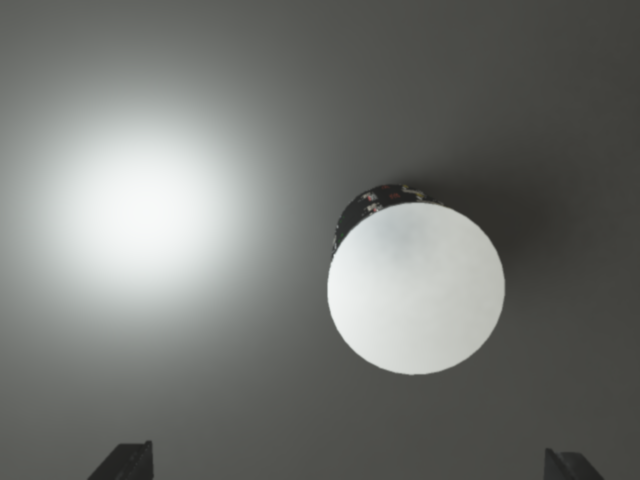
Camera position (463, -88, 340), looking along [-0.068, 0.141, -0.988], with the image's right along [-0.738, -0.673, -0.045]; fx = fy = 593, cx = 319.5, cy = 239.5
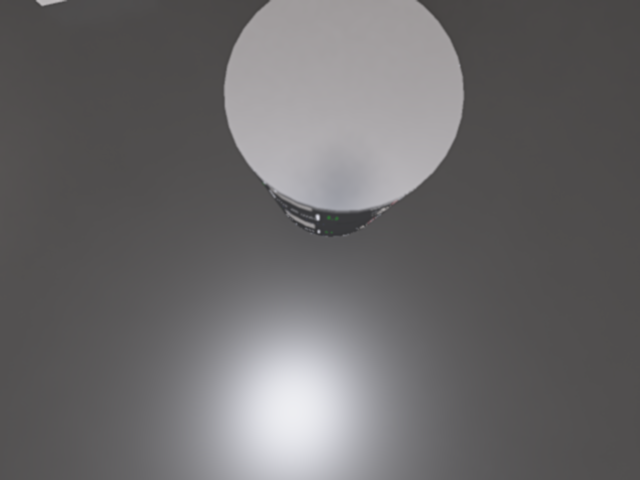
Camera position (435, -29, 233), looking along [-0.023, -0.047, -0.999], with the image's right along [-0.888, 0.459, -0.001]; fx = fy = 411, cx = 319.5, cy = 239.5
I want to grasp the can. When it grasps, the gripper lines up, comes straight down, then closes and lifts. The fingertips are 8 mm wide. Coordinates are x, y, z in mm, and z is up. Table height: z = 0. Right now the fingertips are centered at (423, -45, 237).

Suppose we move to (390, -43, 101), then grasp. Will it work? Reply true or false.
false

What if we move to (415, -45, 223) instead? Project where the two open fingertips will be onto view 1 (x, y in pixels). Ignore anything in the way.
(203, 451) and (550, 458)

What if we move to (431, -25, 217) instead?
(99, 455) and (423, 462)
